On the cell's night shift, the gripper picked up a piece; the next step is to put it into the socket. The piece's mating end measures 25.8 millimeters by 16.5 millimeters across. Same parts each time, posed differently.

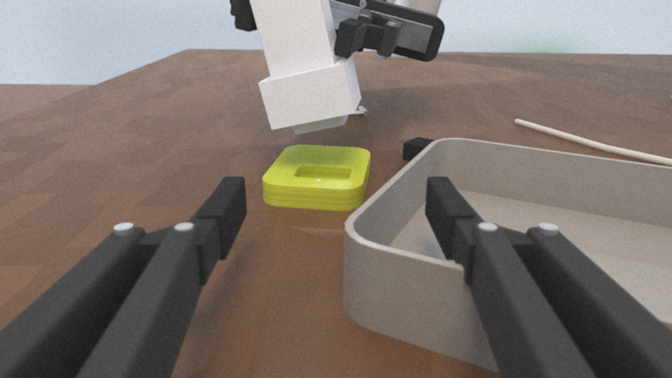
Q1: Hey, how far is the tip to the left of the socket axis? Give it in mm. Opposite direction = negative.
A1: 0.7
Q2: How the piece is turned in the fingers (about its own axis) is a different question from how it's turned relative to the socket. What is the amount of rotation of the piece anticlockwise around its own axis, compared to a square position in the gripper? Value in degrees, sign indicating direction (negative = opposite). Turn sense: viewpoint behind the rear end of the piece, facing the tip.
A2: 0
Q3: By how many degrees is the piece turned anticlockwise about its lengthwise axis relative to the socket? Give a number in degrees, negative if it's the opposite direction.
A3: 0
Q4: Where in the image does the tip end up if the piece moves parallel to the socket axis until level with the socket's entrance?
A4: (321, 168)

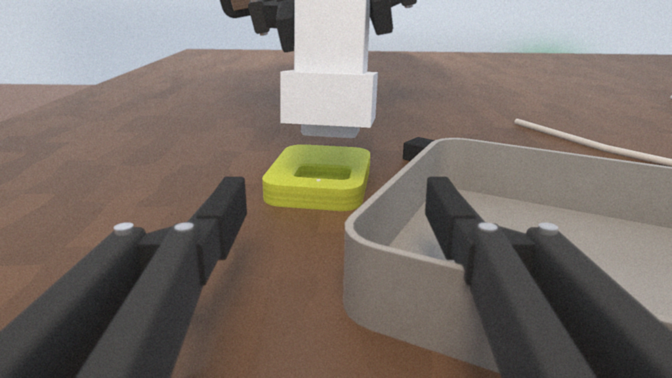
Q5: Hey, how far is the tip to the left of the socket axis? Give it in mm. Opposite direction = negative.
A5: -3.5
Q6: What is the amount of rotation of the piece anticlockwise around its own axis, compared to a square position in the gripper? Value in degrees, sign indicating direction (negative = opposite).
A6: -7
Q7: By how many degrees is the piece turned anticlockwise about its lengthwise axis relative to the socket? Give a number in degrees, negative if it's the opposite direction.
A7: 0
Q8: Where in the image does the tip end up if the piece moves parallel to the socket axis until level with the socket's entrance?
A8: (330, 176)

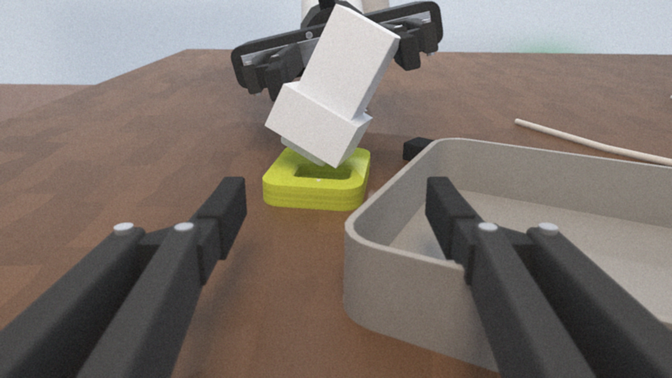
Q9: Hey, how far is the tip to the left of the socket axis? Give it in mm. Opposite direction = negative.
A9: 8.6
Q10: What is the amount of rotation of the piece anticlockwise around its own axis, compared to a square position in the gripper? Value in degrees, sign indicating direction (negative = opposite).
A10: -20
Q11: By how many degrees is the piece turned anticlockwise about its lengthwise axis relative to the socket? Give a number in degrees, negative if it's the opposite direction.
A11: -9
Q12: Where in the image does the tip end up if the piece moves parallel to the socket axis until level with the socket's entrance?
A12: (306, 167)

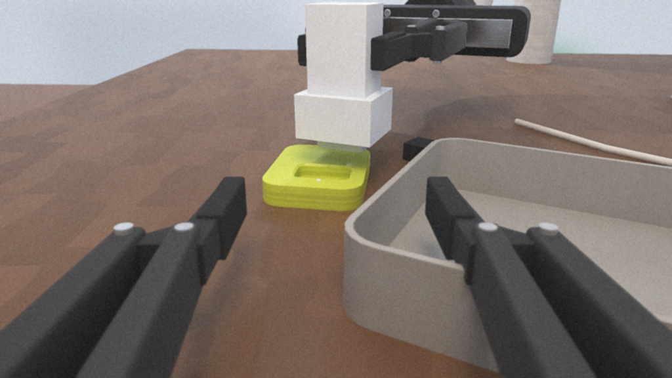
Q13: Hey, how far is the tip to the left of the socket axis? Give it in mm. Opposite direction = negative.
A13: -10.9
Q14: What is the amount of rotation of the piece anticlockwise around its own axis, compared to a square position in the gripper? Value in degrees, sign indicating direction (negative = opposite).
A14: 0
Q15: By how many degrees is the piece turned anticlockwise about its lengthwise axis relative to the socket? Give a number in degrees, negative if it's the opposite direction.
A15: -15
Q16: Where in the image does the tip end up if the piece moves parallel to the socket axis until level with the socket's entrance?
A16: (344, 161)

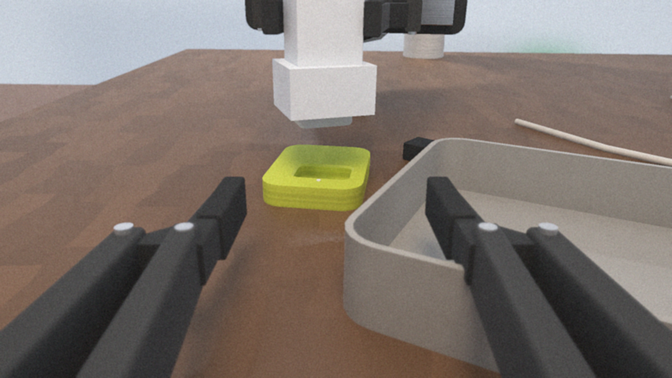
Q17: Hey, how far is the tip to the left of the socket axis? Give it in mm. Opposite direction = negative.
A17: 0.4
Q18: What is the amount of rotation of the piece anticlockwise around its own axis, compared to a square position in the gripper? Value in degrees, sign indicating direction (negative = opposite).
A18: 27
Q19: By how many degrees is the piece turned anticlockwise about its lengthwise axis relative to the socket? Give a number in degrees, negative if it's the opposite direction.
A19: 27
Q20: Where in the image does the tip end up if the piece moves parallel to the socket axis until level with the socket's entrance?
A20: (322, 171)

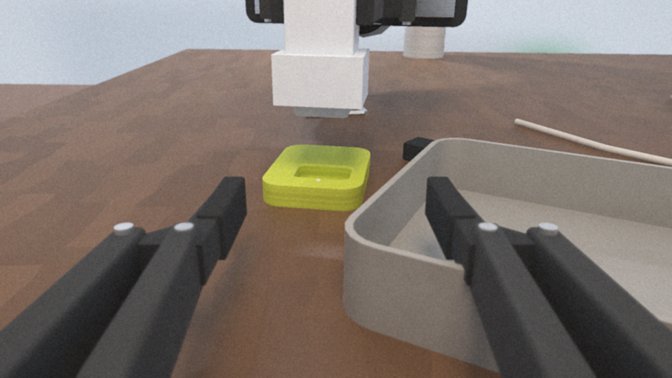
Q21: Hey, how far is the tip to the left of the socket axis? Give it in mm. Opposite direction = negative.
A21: 0.0
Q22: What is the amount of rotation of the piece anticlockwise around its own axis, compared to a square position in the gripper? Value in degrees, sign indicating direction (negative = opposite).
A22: 0
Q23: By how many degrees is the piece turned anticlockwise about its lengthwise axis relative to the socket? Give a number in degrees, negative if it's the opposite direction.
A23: 0
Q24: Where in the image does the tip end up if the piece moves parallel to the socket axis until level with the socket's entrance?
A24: (323, 171)

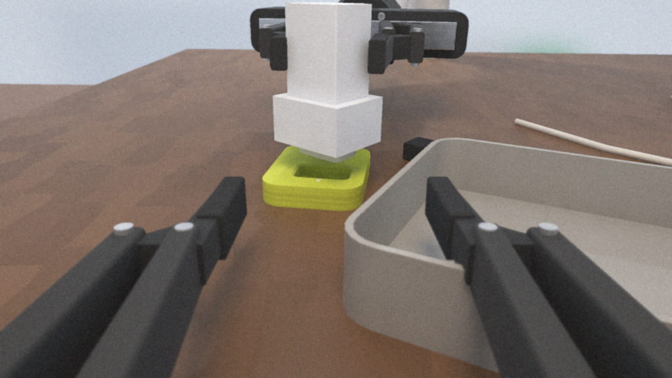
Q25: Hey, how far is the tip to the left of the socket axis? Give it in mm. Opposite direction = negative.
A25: -2.1
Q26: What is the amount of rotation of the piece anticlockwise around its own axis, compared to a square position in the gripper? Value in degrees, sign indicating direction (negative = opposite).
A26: -32
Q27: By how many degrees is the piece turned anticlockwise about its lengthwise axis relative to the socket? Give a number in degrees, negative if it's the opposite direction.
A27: -32
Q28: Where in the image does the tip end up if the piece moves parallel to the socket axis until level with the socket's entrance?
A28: (327, 171)

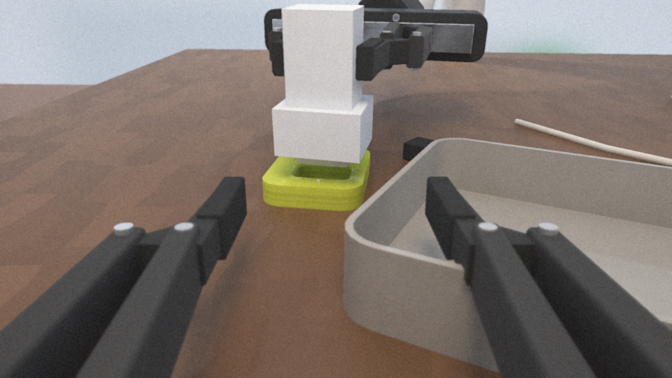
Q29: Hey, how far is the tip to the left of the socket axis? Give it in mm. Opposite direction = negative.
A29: -1.3
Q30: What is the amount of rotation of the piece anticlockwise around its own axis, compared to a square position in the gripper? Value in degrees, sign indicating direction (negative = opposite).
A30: 0
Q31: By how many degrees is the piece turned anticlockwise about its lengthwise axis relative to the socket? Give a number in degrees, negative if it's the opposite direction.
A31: -5
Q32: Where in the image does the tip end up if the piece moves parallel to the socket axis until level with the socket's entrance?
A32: (325, 174)
